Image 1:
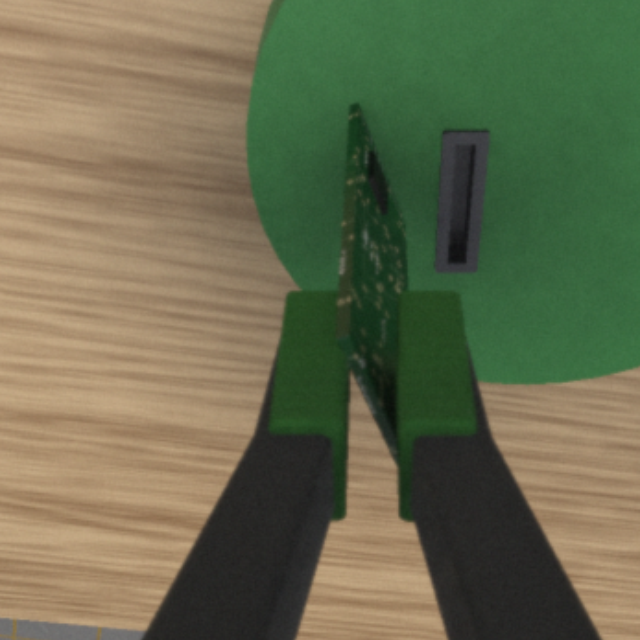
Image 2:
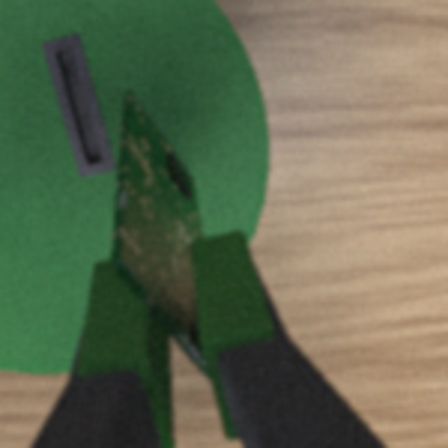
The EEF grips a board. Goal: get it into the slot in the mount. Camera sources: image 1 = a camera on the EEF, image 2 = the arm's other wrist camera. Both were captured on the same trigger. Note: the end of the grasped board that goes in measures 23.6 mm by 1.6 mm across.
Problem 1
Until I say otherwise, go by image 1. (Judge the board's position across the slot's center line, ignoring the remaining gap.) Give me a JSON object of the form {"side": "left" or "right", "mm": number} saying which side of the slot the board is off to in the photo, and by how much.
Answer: {"side": "left", "mm": 13.6}
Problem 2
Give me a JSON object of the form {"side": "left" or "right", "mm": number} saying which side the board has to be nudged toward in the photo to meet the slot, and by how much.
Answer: {"side": "right", "mm": 13.6}
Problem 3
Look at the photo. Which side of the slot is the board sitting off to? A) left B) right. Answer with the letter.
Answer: A
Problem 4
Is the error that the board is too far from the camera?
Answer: No
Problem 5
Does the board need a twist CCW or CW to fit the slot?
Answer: It needs a 20° twist CW.
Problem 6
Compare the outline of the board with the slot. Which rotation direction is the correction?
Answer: Clockwise
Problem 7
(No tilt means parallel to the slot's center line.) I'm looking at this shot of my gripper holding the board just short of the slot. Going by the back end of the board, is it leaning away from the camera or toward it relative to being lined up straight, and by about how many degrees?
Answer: Toward the camera, 6°
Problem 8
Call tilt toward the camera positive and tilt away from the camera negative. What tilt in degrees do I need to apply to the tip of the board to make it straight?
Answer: +6°
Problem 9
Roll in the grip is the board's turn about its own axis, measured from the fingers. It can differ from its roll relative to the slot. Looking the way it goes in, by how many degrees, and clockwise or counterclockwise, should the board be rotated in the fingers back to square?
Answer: It should be rotated 20° clockwise back to square.
